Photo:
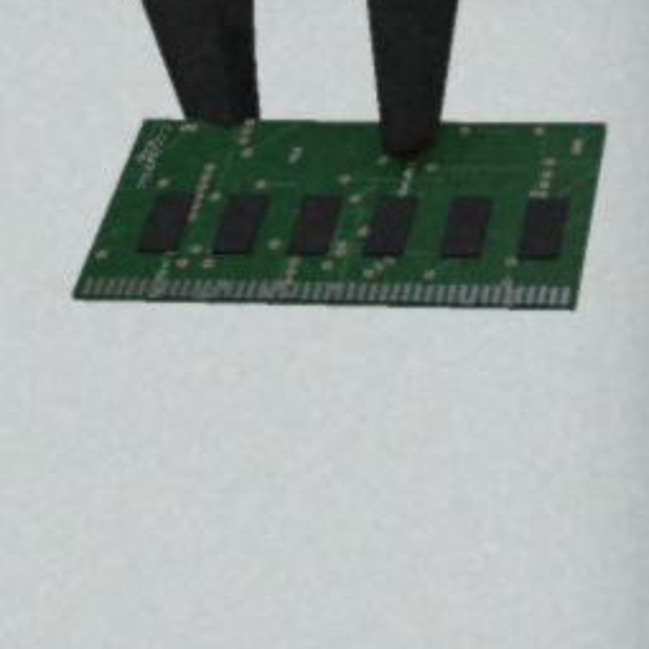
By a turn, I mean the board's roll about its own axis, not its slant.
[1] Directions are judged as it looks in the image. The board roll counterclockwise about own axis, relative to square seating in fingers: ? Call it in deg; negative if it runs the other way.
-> -20
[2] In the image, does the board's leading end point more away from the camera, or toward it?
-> toward
